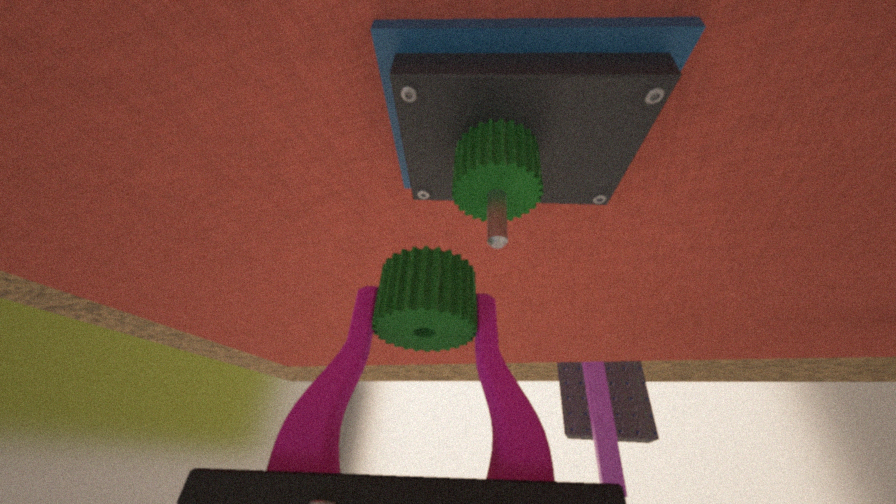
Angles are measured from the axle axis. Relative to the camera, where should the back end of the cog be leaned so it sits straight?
Away from the camera
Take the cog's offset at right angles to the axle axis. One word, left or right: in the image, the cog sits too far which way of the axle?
left
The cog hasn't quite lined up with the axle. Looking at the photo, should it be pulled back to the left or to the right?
It should be pulled back to the right.
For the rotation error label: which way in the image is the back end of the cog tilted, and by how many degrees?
Right, 2.4°
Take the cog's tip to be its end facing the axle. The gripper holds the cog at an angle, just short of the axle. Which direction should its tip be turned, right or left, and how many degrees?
Right, 2.4 degrees
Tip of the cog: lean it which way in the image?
Right
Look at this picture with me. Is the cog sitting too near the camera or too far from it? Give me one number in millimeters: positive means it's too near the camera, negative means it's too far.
-11.3 mm
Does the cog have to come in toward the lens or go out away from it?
in
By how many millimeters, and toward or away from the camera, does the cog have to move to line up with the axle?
11.3 mm toward the camera.
